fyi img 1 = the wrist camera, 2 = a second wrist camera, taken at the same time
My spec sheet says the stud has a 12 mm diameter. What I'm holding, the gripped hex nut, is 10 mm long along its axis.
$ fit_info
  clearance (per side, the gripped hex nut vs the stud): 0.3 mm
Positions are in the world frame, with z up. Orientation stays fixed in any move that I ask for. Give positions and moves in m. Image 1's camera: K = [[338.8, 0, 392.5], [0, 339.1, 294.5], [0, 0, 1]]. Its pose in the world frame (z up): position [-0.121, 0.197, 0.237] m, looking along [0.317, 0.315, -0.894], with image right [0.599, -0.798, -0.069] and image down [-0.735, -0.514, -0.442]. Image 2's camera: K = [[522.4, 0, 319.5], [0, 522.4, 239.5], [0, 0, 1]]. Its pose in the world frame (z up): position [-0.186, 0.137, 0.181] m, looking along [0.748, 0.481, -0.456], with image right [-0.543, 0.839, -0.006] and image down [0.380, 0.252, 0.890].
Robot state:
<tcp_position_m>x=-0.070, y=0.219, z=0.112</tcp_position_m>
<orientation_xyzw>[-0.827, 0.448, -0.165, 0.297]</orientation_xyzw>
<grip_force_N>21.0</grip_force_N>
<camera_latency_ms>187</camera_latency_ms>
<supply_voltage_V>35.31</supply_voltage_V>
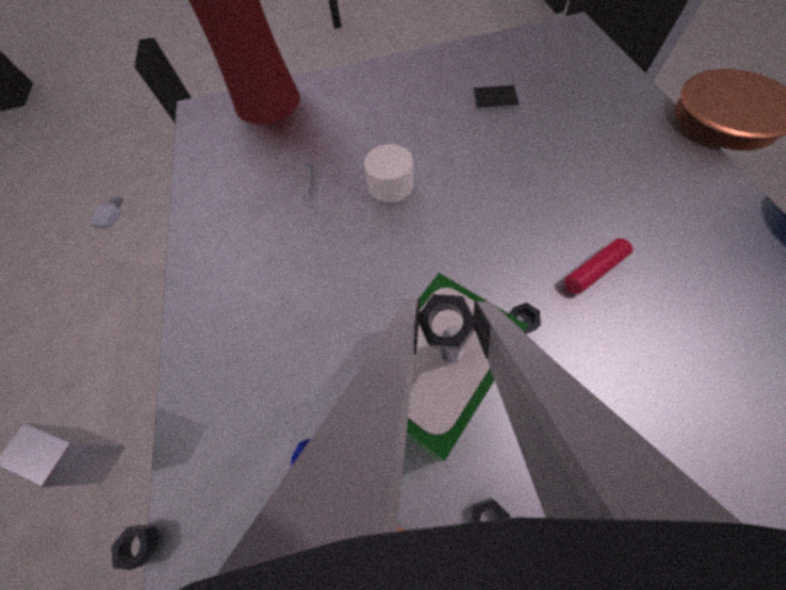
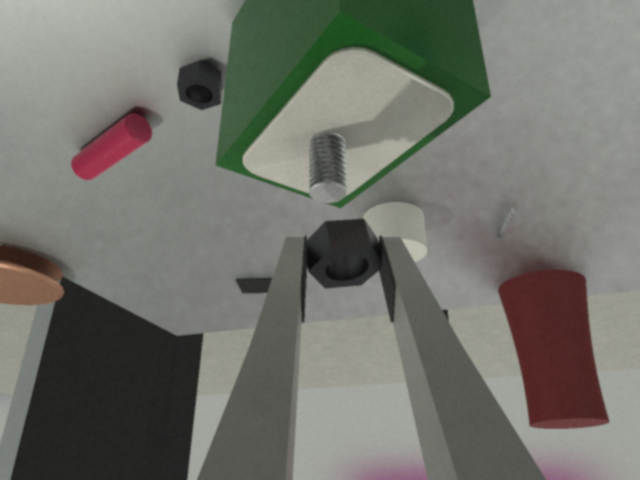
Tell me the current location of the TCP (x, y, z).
x=-0.070, y=0.219, z=0.112
